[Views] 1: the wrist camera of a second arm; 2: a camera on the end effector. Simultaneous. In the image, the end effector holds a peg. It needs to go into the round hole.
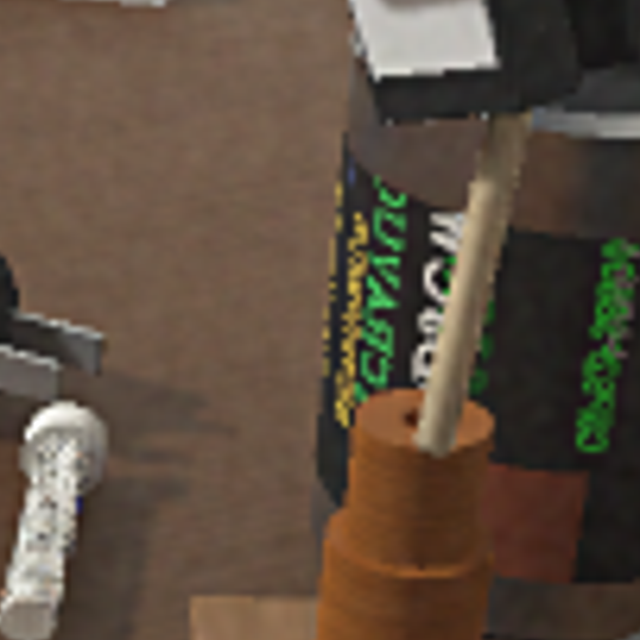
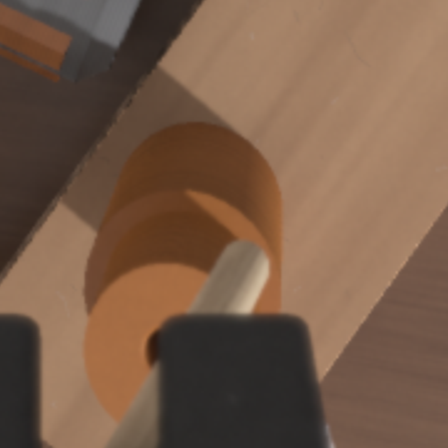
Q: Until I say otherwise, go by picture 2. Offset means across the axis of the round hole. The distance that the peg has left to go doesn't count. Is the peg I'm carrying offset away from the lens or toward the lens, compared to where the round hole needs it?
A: It's offset toward the lens.

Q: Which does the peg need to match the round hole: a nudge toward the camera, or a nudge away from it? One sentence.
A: It needs a nudge away from the camera.

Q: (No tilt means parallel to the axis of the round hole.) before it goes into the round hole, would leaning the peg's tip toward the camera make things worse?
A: yes

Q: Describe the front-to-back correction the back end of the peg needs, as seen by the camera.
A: Leaning toward the camera

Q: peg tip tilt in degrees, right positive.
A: 8.7

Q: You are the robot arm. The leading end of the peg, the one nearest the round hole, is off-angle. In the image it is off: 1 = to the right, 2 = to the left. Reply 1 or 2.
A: 1
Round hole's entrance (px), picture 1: (423, 418)
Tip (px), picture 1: (433, 448)
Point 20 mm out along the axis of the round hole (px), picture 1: (442, 253)
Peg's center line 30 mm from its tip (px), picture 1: (494, 183)
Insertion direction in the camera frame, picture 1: [-0.03, 0.85, 0.53]
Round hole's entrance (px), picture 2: (169, 353)
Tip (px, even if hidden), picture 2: (246, 263)
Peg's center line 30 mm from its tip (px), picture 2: (166, 406)
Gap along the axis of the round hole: 2 mm
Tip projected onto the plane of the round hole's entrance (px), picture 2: (246, 256)
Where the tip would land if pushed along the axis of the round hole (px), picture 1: (431, 462)

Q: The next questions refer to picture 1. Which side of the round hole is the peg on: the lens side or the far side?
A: the lens side

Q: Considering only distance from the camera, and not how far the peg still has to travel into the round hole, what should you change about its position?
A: Move it farther from the camera
